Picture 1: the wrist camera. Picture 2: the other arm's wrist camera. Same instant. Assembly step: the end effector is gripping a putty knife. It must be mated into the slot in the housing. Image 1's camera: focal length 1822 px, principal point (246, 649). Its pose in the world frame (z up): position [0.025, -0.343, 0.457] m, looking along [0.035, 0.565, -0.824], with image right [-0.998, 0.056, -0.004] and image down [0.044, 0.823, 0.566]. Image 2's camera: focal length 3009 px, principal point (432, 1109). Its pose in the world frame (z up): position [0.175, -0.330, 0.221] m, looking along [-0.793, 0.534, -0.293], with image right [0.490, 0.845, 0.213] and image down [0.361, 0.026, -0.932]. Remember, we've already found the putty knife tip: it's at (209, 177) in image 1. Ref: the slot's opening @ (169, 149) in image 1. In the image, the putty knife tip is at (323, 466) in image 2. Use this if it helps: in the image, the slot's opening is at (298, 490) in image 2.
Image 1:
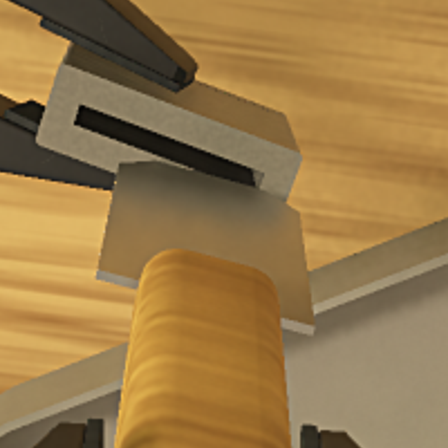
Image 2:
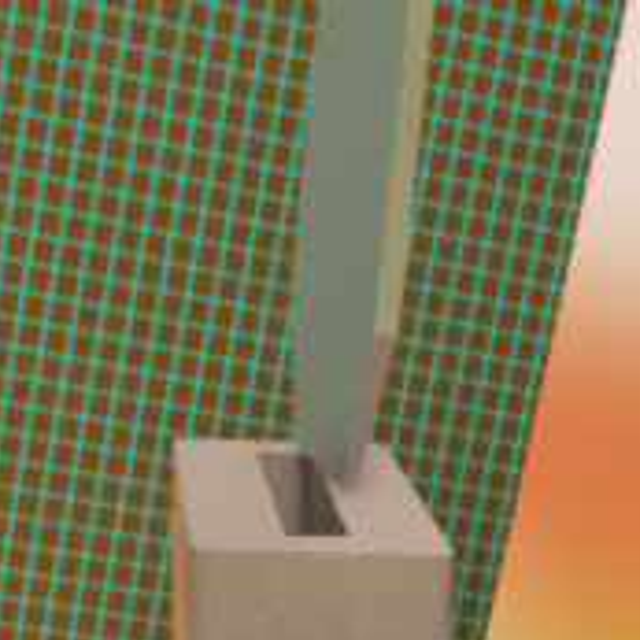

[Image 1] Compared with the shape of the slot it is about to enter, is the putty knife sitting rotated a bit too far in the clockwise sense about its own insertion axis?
No

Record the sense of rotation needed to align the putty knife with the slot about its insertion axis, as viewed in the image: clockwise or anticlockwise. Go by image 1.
clockwise

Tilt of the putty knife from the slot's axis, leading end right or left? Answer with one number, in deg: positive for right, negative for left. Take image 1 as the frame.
2

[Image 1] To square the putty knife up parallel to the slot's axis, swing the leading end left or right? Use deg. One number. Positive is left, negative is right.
2

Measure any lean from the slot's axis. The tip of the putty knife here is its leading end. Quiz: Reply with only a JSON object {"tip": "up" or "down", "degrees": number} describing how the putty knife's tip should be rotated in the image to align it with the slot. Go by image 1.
{"tip": "down", "degrees": 4}

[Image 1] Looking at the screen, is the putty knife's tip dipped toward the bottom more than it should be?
No

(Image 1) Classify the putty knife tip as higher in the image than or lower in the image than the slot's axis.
lower

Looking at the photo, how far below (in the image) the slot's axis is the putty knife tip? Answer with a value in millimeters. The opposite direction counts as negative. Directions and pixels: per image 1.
4

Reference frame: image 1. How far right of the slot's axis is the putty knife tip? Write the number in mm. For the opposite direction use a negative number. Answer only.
6

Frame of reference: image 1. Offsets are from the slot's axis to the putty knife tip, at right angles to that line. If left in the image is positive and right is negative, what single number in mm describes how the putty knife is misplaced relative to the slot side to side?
-6 mm
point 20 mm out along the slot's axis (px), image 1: (169, 173)
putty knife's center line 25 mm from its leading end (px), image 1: (207, 225)
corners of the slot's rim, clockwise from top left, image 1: (79, 103), (264, 173), (257, 193), (73, 124)
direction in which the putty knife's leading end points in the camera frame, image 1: [-0.01, -0.48, 0.88]
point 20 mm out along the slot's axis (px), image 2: (308, 65)
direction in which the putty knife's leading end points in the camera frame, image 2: [-0.12, 0.94, 0.33]
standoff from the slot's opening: 0 mm
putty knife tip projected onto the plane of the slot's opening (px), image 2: (323, 472)
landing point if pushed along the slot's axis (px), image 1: (209, 176)
